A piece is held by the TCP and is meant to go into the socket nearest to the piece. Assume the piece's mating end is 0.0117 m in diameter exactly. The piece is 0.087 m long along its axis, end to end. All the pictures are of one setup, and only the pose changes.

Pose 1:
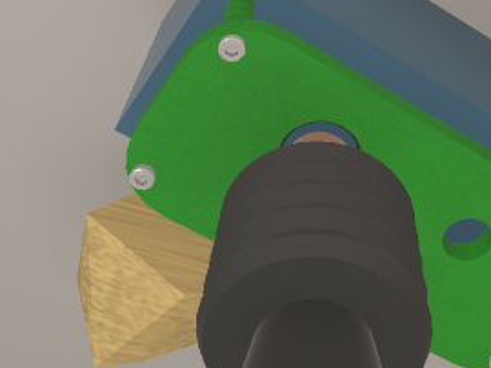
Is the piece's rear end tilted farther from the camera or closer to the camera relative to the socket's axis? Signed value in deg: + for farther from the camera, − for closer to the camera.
-2
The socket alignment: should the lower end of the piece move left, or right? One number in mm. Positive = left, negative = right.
-0.1

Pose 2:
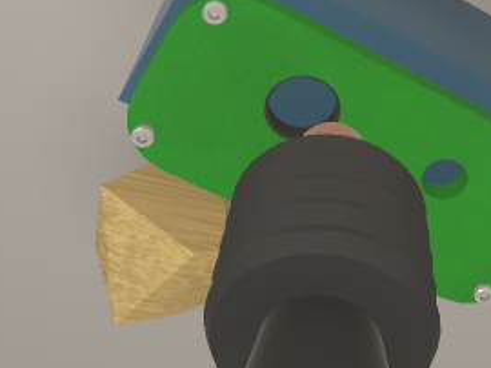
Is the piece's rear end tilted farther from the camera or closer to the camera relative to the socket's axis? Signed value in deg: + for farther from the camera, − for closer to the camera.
0
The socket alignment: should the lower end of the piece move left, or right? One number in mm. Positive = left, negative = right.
5.1

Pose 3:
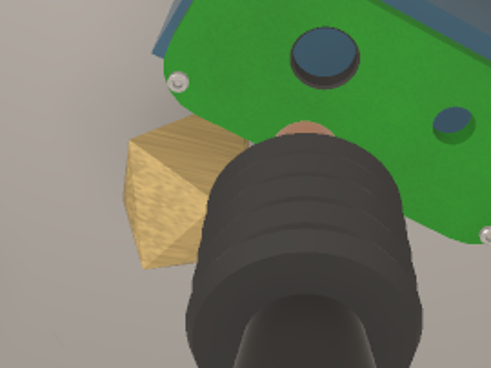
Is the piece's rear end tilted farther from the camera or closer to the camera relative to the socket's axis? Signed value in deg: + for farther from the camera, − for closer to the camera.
0
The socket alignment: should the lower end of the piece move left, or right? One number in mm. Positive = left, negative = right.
-4.2
